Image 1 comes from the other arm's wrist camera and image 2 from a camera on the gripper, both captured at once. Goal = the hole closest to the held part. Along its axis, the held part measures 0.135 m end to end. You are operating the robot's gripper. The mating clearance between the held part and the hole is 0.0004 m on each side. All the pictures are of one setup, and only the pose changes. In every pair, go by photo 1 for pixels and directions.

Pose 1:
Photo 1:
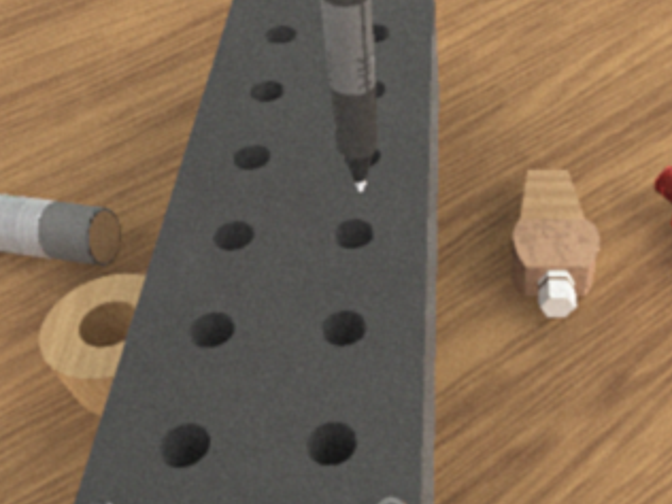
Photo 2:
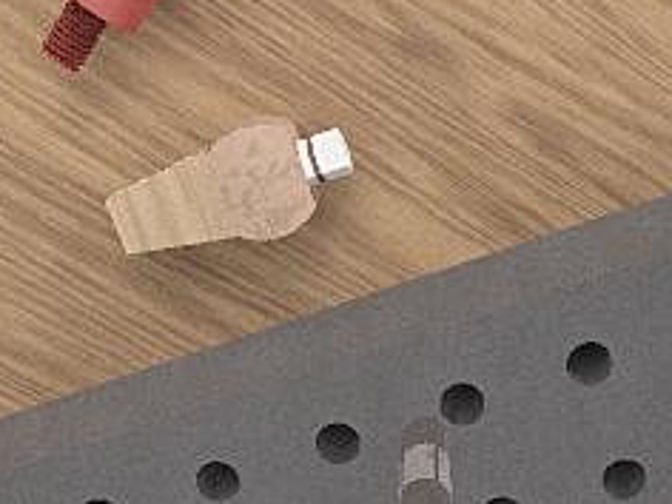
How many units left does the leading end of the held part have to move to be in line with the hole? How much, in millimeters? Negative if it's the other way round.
3
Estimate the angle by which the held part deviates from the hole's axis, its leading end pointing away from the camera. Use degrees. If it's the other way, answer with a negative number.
2
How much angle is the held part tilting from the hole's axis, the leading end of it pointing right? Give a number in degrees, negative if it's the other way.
-3
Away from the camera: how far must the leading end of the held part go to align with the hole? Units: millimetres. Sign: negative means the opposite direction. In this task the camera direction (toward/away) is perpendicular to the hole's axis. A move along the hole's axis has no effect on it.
-7
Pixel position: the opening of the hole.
(353, 233)

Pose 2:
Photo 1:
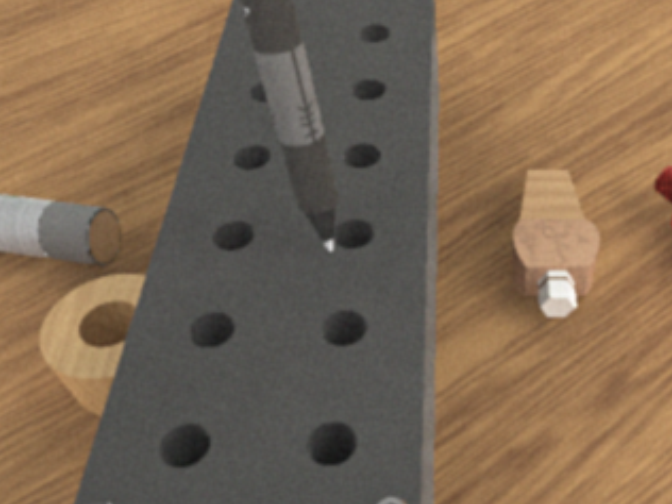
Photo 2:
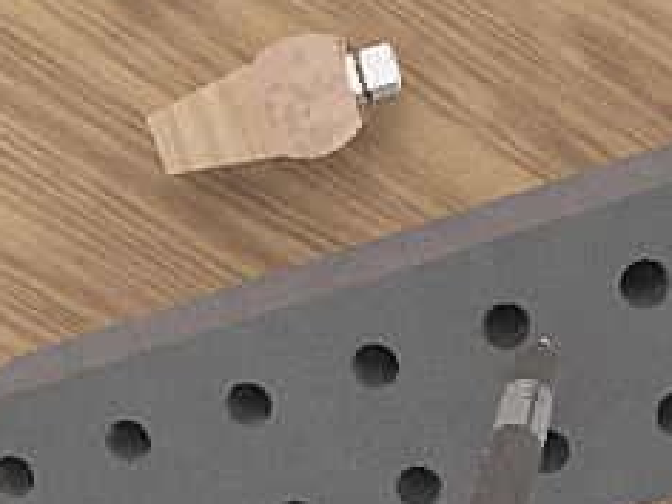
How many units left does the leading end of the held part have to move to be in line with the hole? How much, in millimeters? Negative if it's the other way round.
-6
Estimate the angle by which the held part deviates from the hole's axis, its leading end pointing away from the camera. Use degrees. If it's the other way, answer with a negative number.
-9
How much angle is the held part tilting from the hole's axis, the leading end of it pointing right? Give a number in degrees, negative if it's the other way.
2
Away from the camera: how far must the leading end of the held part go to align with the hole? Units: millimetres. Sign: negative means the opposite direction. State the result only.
5
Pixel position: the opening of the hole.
(353, 233)
